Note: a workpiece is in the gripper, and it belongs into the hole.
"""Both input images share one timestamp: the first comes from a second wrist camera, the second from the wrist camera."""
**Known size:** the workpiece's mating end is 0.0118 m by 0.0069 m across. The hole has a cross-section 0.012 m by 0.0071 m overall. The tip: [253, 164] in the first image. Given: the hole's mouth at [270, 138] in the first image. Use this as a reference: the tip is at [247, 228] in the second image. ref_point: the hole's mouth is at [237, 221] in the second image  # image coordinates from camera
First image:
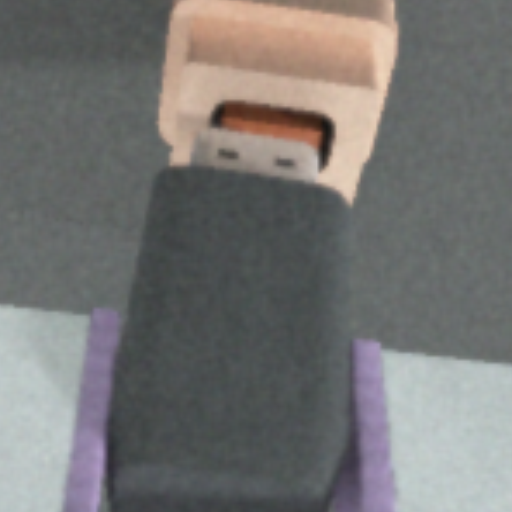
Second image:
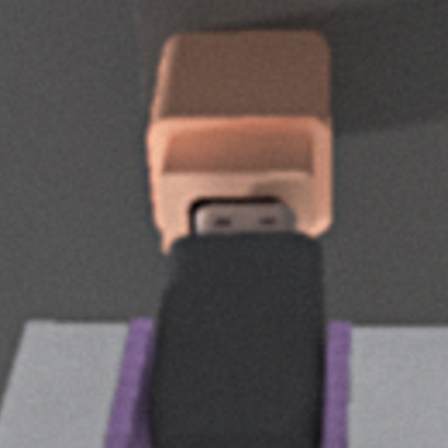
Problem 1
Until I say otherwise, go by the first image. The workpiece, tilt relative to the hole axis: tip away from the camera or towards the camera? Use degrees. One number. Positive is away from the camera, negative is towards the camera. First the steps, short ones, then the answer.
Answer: If it were straight, the workpiece would be seen about 33° from end-on
It's seen about 35° from end-on
Its rear end leans 35 - 33 = 2° away from the camera, so its tip points towards the camera
Final answer: -2
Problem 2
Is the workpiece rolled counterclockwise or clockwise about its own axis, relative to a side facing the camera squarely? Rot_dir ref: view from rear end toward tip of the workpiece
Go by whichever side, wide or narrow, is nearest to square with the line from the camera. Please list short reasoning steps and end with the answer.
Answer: Across its tip, its midline runs from [191, 155] to [315, 174]
Square to the camera, that would run from [190, 158] to [315, 170]
So it's rolled about 4° clockwise
Final answer: clockwise
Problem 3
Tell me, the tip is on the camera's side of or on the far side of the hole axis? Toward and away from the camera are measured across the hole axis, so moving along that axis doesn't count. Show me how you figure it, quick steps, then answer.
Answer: The first image: tip at [253, 164], hole at [270, 138]
The second image: tip at [247, 228], hole at [237, 221]
Let g be the gap along the axis, d the offset away from the first image's camera, and s the offset to the right in the first image
s ≈ -1.5 mm
In the first image it looks 2.5 mm out along the axis: 0.53 g + 0.85 d + 0.01 s = 2.5
In the second image it looks 0.8 mm out along the axis: 0.56 g - 0.81 d + 0.17 s = 0.8
Solving: g = 3.2 mm, d = 0.9 mm
Final answer: far side
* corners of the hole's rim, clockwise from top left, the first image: [213, 96], [340, 115], [325, 178], [203, 160]
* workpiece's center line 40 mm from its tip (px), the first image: [219, 487]
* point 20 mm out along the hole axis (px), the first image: [262, 266]
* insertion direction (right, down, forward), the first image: [0.09, -0.68, 0.73]
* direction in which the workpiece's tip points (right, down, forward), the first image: [0.10, -0.70, 0.70]
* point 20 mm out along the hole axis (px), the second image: [230, 324]
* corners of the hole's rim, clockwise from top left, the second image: [185, 196], [287, 195], [289, 244], [189, 246]
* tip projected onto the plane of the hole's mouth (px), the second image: [248, 213]
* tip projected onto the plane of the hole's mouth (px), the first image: [254, 146]
